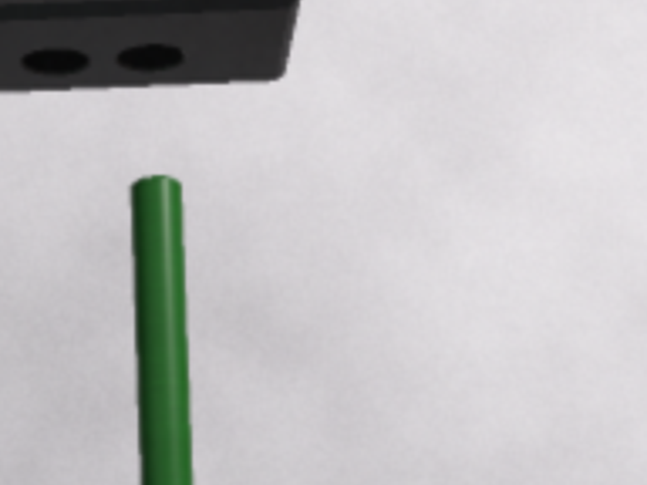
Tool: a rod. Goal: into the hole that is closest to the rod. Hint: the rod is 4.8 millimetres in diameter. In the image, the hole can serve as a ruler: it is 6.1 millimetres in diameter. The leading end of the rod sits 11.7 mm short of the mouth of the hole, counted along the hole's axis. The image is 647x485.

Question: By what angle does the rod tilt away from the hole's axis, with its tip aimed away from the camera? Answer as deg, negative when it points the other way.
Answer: 0
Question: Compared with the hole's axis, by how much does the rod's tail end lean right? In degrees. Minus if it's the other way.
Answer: 0
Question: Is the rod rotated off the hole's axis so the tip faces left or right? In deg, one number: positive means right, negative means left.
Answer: 0
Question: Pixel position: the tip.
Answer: [155, 182]
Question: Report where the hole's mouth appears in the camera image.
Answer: [151, 58]
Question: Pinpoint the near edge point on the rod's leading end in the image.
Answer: [155, 174]
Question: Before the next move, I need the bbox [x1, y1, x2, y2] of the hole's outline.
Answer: [118, 45, 184, 70]
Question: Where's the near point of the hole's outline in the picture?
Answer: [150, 45]
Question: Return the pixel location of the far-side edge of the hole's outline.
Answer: [151, 70]
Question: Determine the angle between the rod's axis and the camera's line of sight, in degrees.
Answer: 73
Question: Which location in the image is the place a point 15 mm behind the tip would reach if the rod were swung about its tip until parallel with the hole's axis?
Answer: [161, 344]
